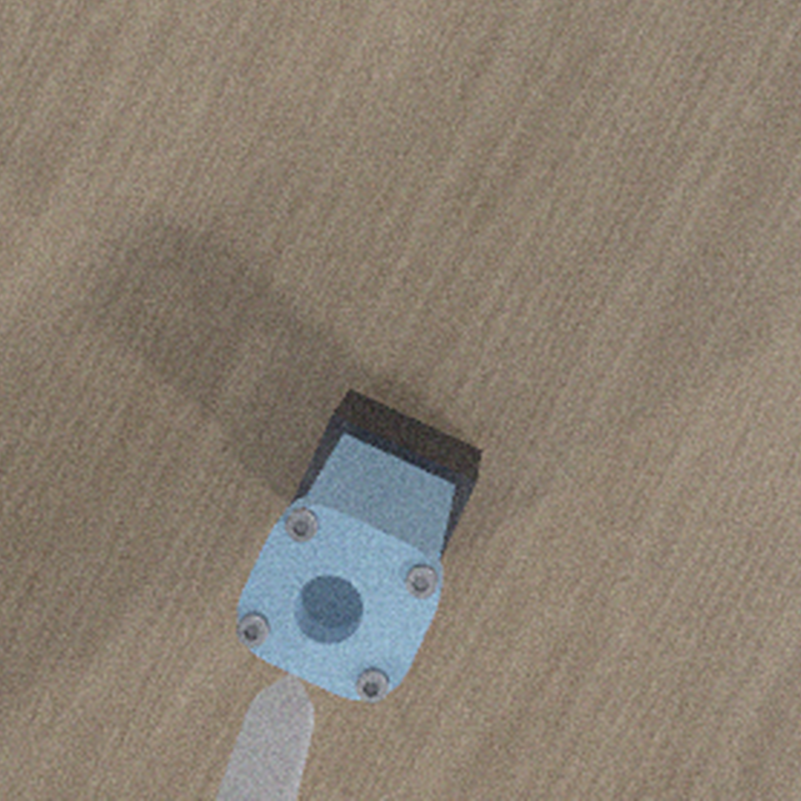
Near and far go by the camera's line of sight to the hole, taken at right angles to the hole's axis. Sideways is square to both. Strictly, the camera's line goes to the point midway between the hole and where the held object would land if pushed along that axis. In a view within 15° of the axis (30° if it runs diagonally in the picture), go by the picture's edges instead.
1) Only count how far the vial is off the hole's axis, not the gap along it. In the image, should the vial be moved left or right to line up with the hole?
Right
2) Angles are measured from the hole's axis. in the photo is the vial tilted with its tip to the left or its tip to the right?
left
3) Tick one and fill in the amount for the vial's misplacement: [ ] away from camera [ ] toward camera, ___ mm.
Toward camera, 1.8 mm
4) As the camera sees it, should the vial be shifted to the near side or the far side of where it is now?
the far side
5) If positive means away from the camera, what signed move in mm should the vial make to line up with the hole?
+1.8 mm
